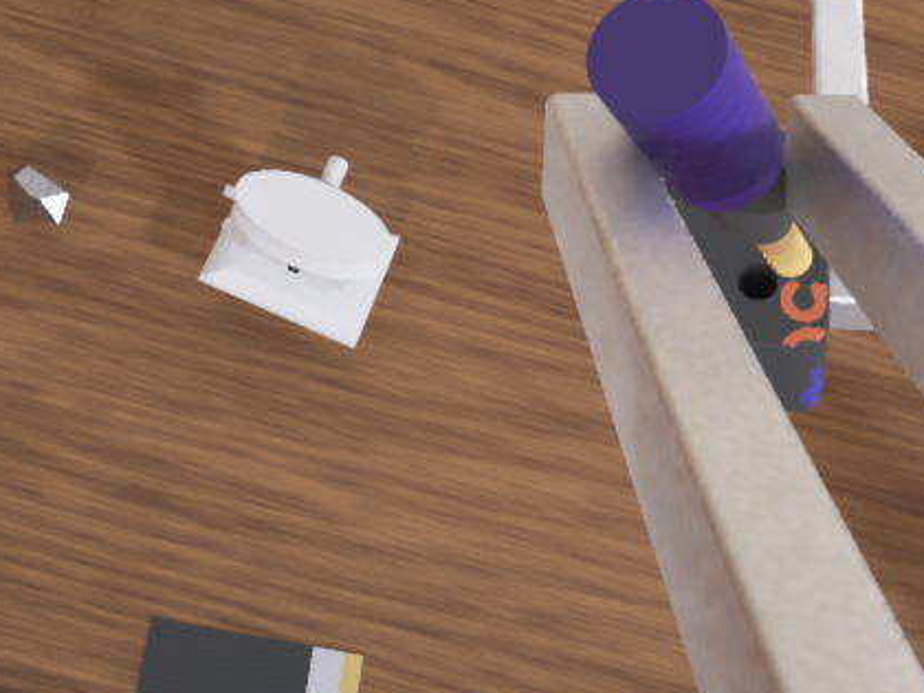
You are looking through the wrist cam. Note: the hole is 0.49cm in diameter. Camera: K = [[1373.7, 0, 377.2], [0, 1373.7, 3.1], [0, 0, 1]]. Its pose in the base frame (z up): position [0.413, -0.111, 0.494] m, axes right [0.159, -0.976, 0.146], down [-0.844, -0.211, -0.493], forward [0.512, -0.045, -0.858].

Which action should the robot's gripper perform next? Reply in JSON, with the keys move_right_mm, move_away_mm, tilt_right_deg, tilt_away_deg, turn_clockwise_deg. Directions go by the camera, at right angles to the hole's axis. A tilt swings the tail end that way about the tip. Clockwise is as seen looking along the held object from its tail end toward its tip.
{"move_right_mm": -3.8, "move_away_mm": 3.9, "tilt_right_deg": 12, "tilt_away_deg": 4, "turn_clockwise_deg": 0}

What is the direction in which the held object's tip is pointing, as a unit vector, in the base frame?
[0.09, -0.56, -0.83]

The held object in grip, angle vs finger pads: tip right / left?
Right

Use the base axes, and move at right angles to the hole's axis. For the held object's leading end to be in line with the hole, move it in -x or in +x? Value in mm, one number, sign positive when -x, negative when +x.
-3.9

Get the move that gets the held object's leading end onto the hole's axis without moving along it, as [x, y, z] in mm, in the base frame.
[3.9, 3.5, -1.3]

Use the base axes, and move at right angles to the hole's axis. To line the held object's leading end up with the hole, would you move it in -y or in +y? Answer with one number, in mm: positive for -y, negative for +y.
-3.5

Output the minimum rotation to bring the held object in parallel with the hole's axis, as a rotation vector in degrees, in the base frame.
[12, 4, -1]
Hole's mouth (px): (757, 281)
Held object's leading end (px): (790, 257)
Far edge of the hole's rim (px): (757, 262)
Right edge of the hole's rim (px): (777, 282)
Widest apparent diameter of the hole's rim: 41 px
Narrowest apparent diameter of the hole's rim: 37 px
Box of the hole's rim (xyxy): [737, 262, 777, 300]
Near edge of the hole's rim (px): (757, 300)
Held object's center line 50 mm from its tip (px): (668, 73)
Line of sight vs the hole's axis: 20.1°
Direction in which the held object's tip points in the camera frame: [0.44, 0.45, 0.78]

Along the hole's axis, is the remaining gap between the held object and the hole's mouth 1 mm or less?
No
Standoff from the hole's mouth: 19.0 mm
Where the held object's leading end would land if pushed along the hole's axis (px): (788, 313)
